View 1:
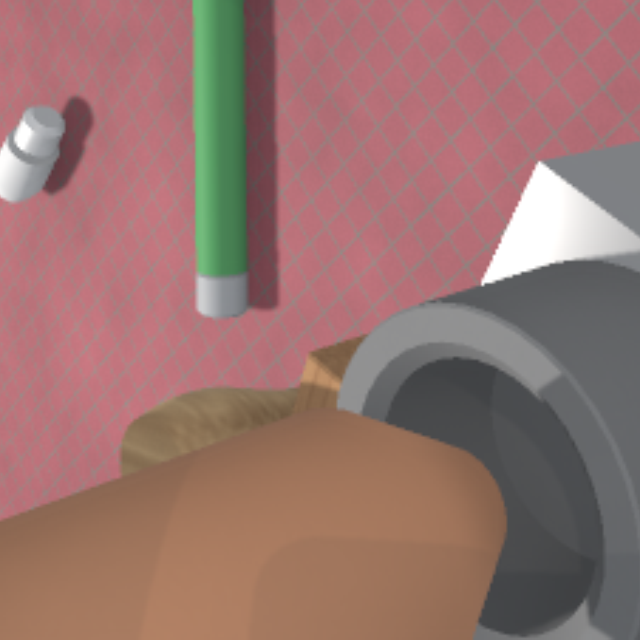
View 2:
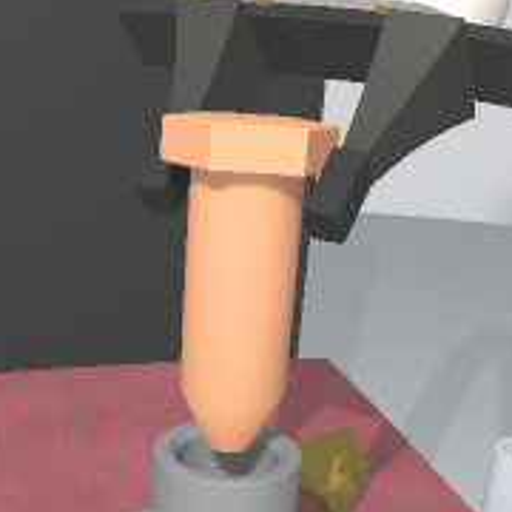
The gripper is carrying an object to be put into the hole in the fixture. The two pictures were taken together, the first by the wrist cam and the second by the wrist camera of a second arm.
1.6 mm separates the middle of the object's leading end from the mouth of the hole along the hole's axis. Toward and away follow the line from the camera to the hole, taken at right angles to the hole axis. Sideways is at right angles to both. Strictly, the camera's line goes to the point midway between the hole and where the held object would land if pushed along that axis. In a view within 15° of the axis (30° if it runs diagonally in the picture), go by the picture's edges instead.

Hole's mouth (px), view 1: (469, 499)
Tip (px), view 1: (460, 504)
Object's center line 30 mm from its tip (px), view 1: (241, 613)
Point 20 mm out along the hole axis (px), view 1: (333, 566)
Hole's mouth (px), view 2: (228, 449)
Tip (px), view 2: (228, 443)
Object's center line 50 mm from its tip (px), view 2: (241, 260)
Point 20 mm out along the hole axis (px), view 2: (233, 379)
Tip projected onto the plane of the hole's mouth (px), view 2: (228, 449)
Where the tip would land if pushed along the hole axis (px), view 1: (470, 499)
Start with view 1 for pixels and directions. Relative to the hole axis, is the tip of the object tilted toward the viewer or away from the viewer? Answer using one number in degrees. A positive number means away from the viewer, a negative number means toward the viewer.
1
